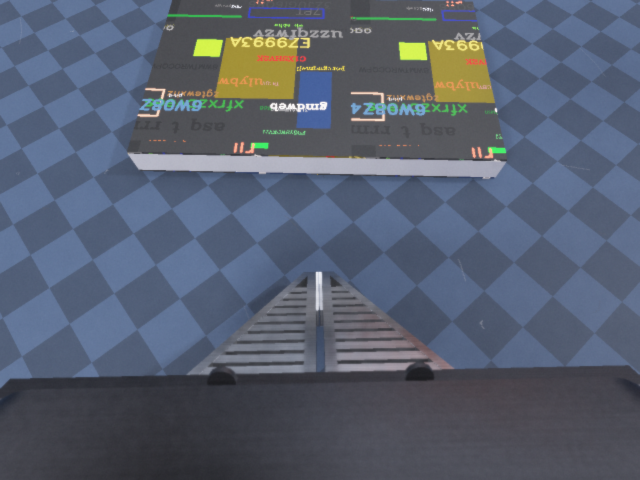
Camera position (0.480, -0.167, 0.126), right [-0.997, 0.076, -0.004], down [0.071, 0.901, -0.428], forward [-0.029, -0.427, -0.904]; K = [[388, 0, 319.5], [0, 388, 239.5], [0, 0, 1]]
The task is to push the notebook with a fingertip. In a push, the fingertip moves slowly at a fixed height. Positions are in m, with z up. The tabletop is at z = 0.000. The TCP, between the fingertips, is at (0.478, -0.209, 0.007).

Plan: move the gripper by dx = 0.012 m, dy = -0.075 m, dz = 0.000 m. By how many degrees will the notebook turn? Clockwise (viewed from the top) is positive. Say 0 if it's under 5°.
12

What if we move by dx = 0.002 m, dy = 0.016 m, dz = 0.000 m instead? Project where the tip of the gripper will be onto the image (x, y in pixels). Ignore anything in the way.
(315, 330)

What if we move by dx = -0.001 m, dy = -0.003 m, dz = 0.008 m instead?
(322, 259)

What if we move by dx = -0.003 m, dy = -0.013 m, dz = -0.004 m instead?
(324, 247)
